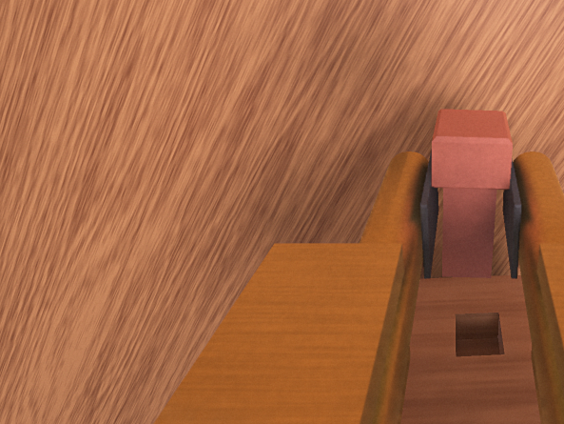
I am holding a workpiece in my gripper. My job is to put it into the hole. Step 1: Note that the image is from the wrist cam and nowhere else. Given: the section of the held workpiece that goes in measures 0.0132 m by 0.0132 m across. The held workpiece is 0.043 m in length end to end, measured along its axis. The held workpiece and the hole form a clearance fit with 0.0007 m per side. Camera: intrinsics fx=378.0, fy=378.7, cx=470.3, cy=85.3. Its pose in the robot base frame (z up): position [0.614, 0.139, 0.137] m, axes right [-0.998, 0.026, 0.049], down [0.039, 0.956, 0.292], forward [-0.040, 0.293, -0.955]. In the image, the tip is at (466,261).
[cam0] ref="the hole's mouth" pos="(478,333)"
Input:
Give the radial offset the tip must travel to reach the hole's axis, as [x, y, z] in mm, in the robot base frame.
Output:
[-3.8, 0.1, -1.9]

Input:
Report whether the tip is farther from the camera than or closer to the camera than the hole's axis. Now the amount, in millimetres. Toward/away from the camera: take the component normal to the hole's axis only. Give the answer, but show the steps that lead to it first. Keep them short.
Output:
Tip at (466,261), hole at (478,333)
Gap along the axis ≈ 29.3 mm
Pushed straight in, it lands at (466,339)
Its miss has a component of 6.4 px closer to the camera
Scale that way ≈ 2.97 px/mm
Offset = 6.4 / 2.97 = 2.2 mm
Answer: closer, 2.2 mm

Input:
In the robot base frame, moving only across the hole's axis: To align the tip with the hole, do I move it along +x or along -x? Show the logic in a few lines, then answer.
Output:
Move right ≈ 3.7 mm, along [-1.00, 0.03, 0.06]
Move farther from the camera ≈ 2.1 mm, along [-0.06, 0.00, -1.00]
x: 3.7 × -1.0 + 2.1 × -0.06 = -3.8 mm
Answer: -x

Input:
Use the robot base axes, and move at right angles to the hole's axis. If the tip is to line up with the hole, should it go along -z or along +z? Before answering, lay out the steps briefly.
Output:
Move right ≈ 3.7 mm, along [-1.00, 0.03, 0.06]
Move farther from the camera ≈ 2.1 mm, along [-0.06, 0.00, -1.00]
z: 3.7 × 0.06 + 2.1 × -1.0 = -1.9 mm
Answer: -z

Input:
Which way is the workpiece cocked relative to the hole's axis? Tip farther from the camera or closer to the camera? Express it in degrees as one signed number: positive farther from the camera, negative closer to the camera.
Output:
+2

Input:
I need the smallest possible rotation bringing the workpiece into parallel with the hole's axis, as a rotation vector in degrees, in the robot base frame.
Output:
[2, 0, 2]

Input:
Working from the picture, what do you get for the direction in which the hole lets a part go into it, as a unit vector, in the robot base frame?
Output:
[0.03, 1.00, 0.00]

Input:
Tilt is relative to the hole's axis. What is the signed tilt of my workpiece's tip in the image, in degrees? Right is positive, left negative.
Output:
-2°

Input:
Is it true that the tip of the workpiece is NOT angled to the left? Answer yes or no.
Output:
no

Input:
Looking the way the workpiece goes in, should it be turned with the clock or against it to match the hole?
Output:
Against it

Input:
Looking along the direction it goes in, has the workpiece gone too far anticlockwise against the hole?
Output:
No
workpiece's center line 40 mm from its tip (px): (471,134)
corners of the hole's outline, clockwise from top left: (455,314), (498,312), (504,354), (455,356)
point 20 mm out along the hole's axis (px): (479,281)
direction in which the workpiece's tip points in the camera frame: [-0.04, 0.95, 0.32]
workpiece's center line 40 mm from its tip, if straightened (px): (466,132)
